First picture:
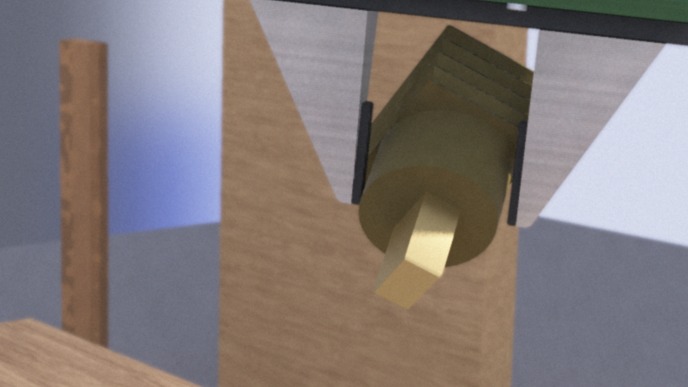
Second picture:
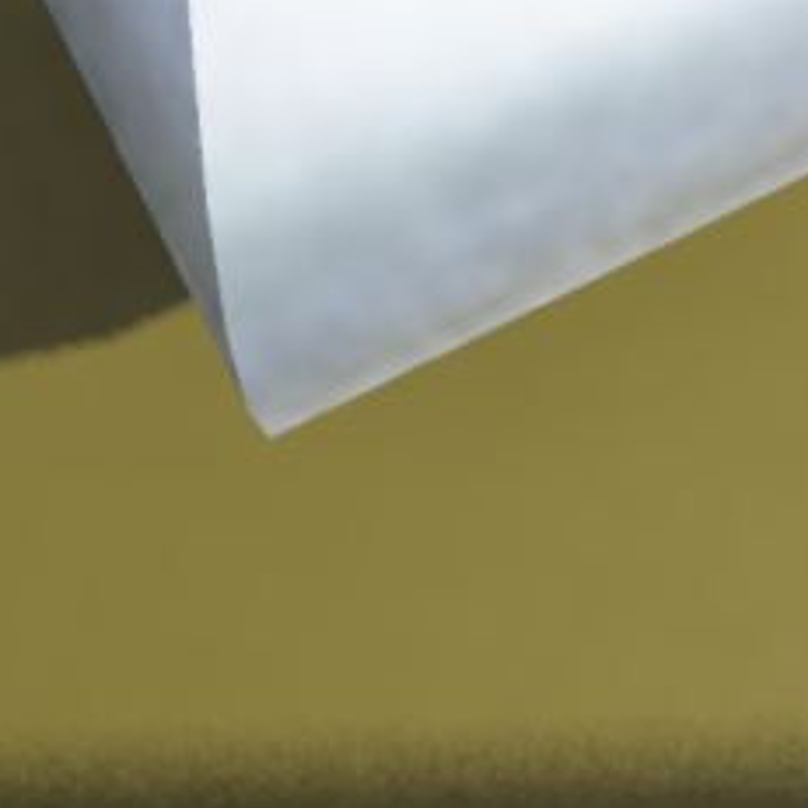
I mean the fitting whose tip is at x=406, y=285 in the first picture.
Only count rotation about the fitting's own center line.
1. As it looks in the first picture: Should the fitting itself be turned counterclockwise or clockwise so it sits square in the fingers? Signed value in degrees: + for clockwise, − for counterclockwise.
-28

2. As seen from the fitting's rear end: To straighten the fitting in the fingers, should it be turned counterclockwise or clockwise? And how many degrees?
clockwise, 28°
